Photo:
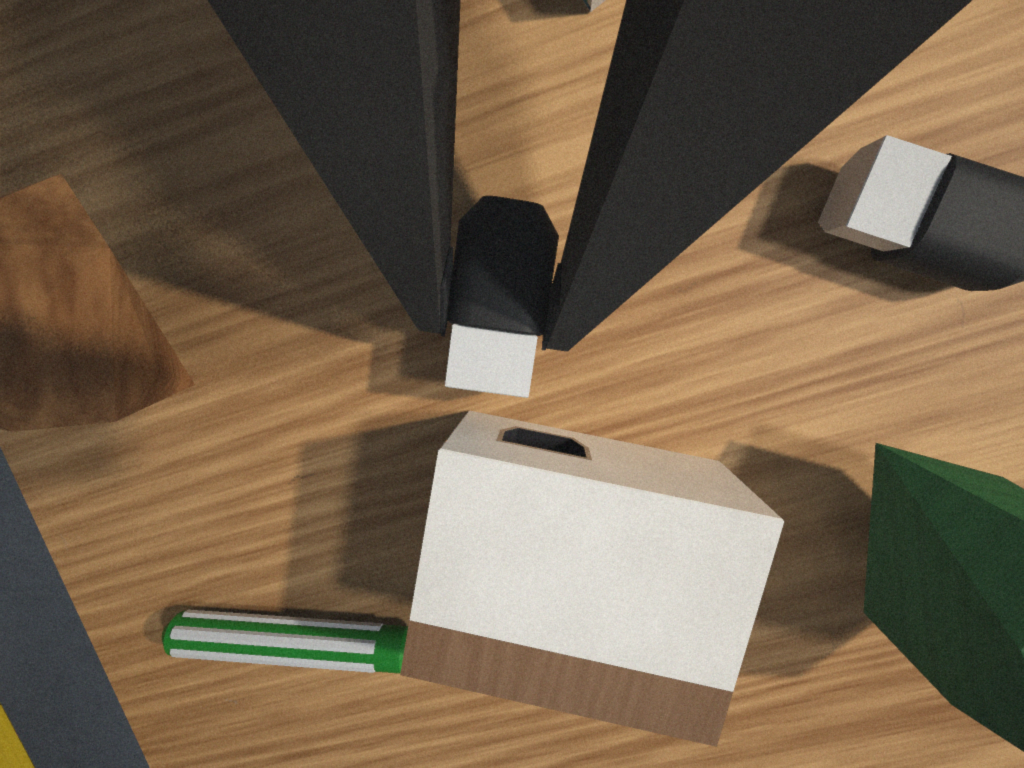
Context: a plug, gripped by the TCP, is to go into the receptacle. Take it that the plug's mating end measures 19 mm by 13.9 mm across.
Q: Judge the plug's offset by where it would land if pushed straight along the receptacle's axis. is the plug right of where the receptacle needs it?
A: no
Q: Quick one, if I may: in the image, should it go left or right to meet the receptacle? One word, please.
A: right
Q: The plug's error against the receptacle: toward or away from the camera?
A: Away
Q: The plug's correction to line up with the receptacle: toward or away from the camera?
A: Toward
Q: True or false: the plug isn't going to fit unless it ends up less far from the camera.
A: True
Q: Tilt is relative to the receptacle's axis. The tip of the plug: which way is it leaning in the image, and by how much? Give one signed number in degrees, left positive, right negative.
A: -3°
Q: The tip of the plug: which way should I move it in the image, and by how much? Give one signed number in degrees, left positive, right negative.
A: 3°
